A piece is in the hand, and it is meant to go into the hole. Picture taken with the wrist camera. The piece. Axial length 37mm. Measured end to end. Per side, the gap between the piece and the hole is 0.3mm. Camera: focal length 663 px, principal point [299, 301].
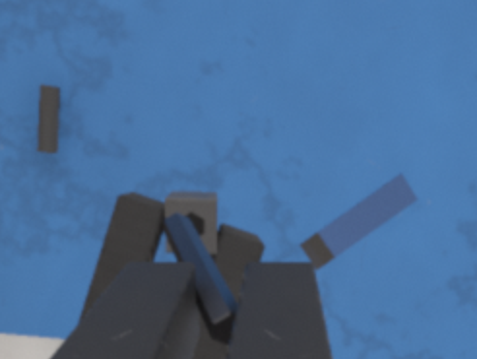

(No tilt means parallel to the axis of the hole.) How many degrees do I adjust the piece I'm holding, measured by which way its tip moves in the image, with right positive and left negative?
12°

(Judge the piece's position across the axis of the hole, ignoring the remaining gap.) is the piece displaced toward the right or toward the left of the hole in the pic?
toward the left

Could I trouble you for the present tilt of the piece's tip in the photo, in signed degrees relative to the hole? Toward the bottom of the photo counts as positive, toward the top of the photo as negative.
-14°

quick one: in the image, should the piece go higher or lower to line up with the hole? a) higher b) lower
b

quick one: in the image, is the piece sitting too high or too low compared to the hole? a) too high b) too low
a
